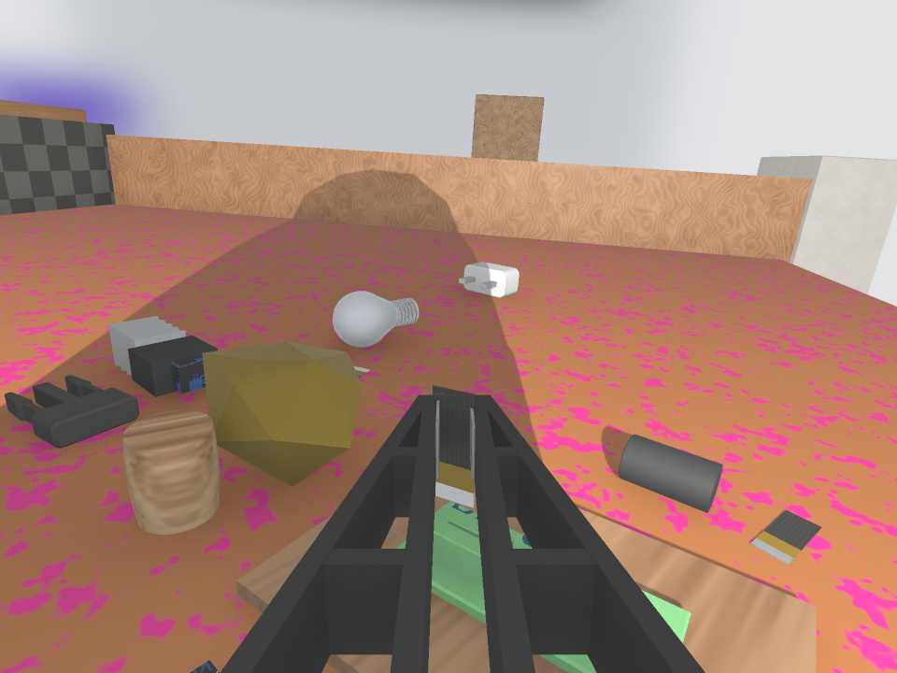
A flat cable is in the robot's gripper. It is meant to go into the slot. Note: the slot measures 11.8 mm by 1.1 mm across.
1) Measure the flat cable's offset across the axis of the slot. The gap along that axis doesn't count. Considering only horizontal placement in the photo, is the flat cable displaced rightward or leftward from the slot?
It's displaced leftward.

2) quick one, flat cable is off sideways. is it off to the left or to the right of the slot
to the left

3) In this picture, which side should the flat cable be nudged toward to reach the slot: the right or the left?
It should be nudged toward the right.

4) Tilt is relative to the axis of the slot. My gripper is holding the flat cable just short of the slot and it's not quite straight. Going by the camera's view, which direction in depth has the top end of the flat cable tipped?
Away from the camera

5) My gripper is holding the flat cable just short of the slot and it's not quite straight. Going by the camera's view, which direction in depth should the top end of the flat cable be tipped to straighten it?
Toward the camera

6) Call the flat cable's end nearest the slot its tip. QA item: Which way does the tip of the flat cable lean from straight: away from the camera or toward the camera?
The tip leans 2° toward the camera.

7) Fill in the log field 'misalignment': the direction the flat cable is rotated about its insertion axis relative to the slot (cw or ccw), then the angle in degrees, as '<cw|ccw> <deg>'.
ccw 4

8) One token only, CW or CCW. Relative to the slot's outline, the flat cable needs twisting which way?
CW

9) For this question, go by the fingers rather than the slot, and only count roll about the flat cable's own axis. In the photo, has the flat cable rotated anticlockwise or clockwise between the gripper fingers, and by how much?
It has rotated 29° clockwise between the fingers.

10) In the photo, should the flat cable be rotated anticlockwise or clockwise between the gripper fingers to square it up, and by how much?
It should be rotated 29° anticlockwise between the fingers.

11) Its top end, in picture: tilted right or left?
left

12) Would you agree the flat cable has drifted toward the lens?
Yes

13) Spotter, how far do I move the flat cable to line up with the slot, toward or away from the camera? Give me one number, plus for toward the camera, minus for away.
-7 mm

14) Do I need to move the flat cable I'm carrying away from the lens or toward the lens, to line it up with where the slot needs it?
I need to move it away from the lens.
